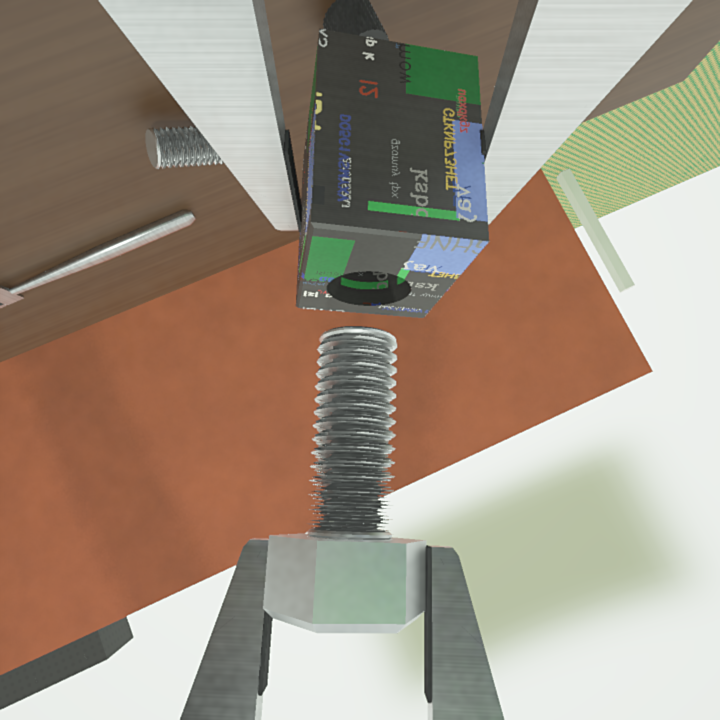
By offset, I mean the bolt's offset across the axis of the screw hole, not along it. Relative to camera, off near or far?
Far
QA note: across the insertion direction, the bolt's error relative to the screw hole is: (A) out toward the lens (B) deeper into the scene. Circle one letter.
B
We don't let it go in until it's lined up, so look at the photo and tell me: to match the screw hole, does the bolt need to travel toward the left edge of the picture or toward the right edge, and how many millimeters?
Toward the right edge, 2.1 mm
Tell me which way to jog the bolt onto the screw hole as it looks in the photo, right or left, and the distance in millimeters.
Right, 2.1 millimeters
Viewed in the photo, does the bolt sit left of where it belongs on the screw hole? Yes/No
Yes
